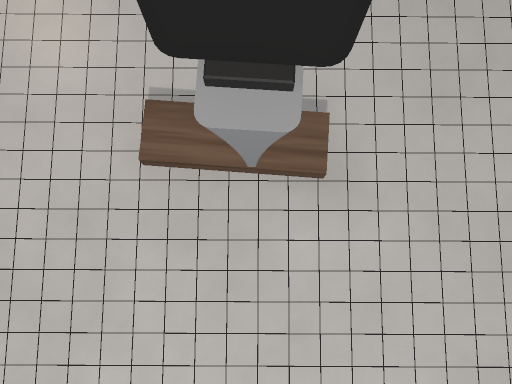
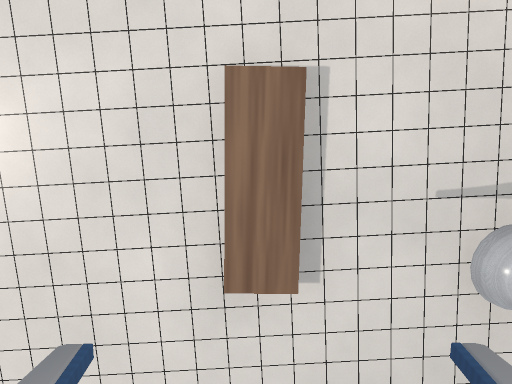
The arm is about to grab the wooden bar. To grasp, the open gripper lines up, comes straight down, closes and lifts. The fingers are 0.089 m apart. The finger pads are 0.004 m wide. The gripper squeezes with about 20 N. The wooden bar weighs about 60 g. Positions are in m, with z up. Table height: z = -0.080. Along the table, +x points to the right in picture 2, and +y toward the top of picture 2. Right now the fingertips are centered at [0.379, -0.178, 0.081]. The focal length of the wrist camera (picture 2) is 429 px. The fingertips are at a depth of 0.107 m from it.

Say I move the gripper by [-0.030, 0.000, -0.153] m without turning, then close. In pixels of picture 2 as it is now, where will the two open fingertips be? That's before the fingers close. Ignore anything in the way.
[134, 210] and [283, 210]

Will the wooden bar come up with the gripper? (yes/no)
no

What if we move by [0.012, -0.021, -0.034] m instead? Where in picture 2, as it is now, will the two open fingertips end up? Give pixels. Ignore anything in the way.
[170, 352] and [433, 351]

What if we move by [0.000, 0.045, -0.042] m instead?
[130, 152] and [403, 153]
